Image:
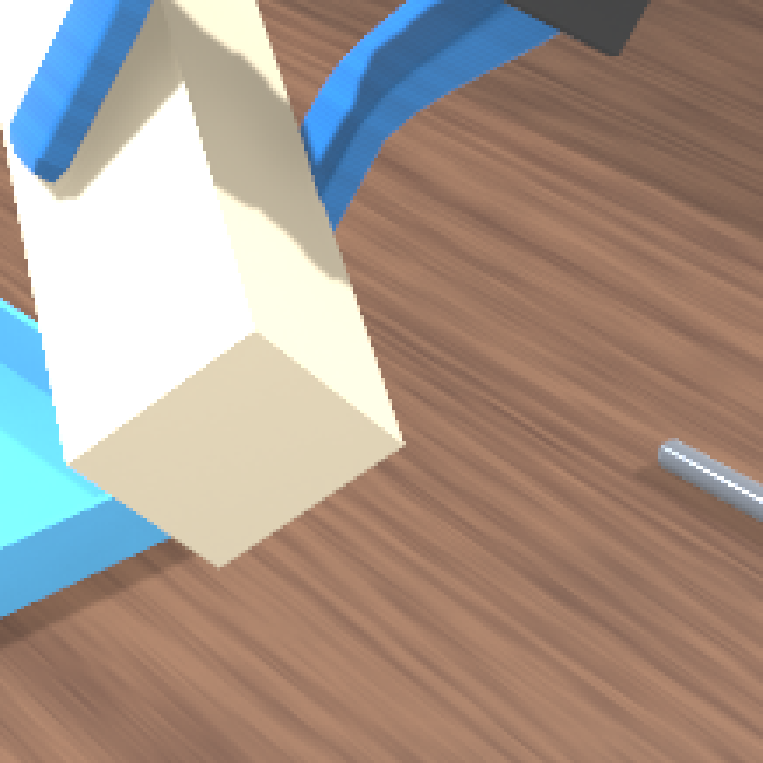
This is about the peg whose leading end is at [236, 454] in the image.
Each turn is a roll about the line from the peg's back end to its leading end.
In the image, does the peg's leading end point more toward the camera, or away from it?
Toward
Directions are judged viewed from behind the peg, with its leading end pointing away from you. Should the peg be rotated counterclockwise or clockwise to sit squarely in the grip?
Clockwise
